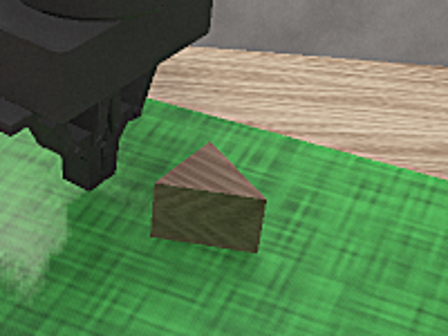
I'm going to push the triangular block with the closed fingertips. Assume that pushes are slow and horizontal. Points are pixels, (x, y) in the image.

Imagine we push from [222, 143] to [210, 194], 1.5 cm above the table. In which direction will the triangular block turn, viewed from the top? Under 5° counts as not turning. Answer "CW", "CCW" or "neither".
CCW
